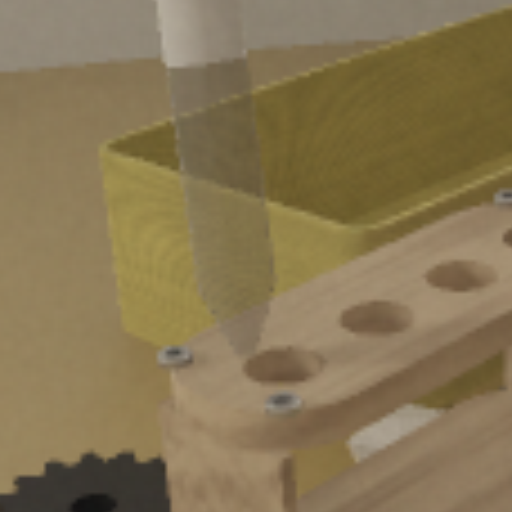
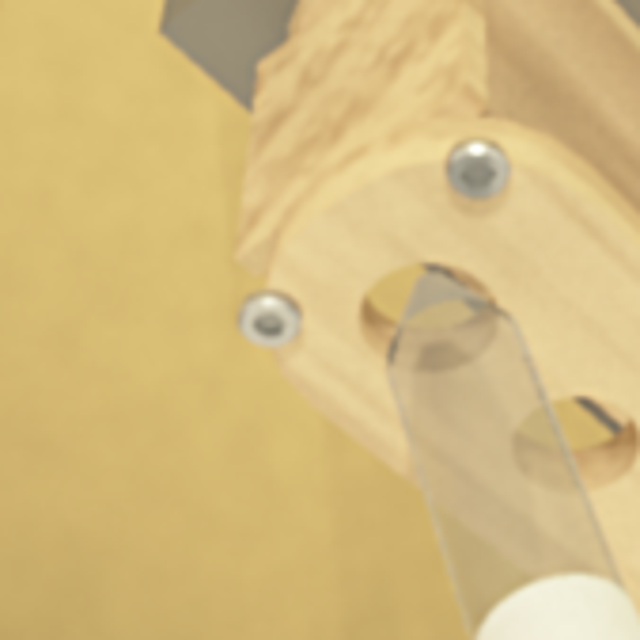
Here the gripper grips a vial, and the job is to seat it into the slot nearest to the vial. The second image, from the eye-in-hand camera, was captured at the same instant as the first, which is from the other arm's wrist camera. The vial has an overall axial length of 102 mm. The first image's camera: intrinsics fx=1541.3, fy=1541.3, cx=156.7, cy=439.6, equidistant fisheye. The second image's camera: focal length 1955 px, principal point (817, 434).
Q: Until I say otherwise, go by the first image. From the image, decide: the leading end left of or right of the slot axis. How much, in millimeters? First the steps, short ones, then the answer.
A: Leading end at (245, 353), slot at (284, 365)
Gap along the axis ≈ 2.7 mm
Pushed straight in, it lands at (247, 368)
Its miss has a component of 37.0 px left
Scale that way ≈ 5.82 px/mm
Offset = 37.0 / 5.82 = 6.4 mm
=> left, 6.4 mm

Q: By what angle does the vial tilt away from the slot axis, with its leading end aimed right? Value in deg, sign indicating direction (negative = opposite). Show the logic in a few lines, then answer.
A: Leading end at (245, 353)
50 mm back along its center line: (206, 63)
If it were straight, that would be at (217, 73)
The difference has a component of 11.3 px left
At about 6.21 px/mm, that's 11.3 / 6.21 = 1.8 mm
Its back end leans asin(1.8 / 50) = 2° that way, so its leading end points right
=> +2

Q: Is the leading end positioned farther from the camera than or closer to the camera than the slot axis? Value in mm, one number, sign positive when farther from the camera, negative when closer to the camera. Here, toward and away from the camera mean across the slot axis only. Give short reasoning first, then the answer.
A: The first image: leading end at (245, 353), slot at (284, 365)
The second image: leading end at (430, 285), slot at (429, 318)
Let g be the gap along the axis, d the offset away from the first image's camera, and s the offset to the right in the first image
s ≈ -6.4 mm
In the first image it looks 2.5 mm out along the axis: 0.89 g + 0.46 d + 0.01 s = 2.5
In the second image it looks 0.1 mm across the axis (right is positive): 1.0 d + 0.02 s = 0.1
Solving: g = 2.8 mm, d = 0.2 mm
=> +0.2

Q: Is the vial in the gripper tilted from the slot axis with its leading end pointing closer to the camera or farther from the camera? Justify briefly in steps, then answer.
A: If it were straight, the vial would be seen about 63° from end-on
It's seen about 75° from end-on
Its back end leans 75 - 63 = 12° farther from the camera, so its leading end points closer to the camera
=> closer

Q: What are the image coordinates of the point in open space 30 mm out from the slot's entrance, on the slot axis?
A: (270, 202)

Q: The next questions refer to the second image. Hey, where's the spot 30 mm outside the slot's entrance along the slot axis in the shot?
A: (429, 523)

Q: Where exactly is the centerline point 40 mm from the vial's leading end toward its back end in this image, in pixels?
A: (526, 552)

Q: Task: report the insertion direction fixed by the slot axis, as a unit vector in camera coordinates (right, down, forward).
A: [-0.15, -0.66, 0.73]

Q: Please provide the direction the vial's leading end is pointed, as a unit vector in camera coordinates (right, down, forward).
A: [-0.34, -0.62, 0.71]

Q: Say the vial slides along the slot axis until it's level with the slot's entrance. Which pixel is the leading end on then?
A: (430, 268)
